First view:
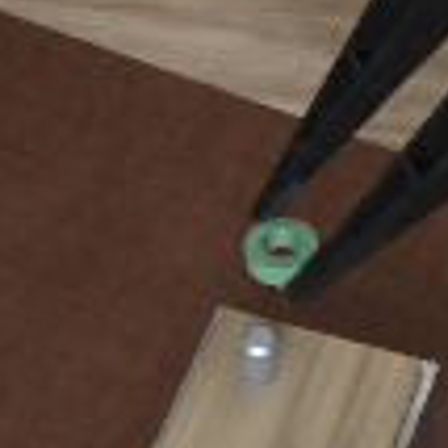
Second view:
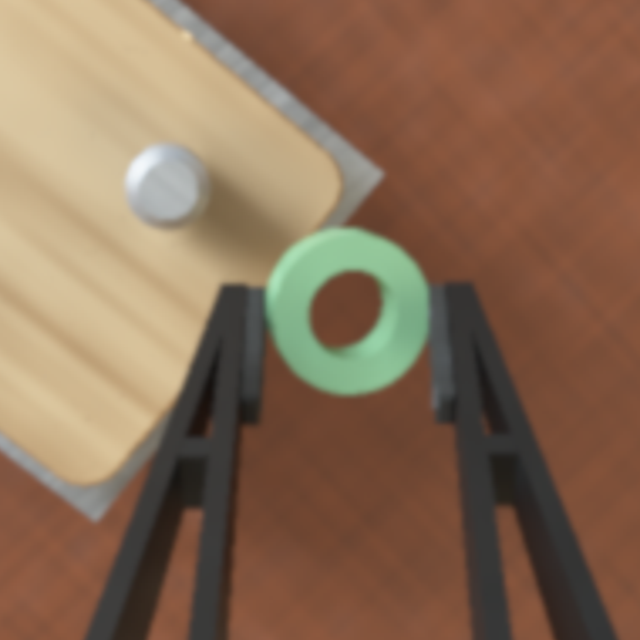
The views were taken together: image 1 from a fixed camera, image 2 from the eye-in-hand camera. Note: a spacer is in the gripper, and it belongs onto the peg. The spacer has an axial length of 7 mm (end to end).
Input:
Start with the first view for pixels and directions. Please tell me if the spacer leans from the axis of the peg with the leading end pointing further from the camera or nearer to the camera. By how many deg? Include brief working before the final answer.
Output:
Leading end at [281, 261]
10 mm back along its center line: [281, 233]
If it were straight, that would be at [282, 235]
The difference has a component of 2.1 px further from the camera
At about 2.92 px/mm, that's 2.1 / 2.92 = 0.7 mm
Its back end leans asin(0.7 / 10) = 4° that way, so its leading end points nearer to the camera
So: nearer, 4°
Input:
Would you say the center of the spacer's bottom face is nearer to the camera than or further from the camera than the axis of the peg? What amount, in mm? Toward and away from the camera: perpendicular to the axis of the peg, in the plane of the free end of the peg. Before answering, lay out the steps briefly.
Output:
Leading end at [281, 261], peg at [260, 337]
Gap along the axis ≈ 1.6 mm
Pushed straight on, it lands at [281, 265]
Its miss has a component of 72.0 px further from the camera
Scale that way ≈ 2.98 px/mm
Offset = 72.0 / 2.98 = 24.2 mm
So: further, 24.2 mm
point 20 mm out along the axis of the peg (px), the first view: [260, 285]
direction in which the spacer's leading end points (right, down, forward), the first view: [0.05, 0.67, 0.74]
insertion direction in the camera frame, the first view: [0.02, 0.62, 0.78]
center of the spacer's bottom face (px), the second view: [341, 305]
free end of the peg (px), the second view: [167, 189]
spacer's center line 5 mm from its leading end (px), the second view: [349, 312]
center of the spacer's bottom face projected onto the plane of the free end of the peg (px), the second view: [339, 302]
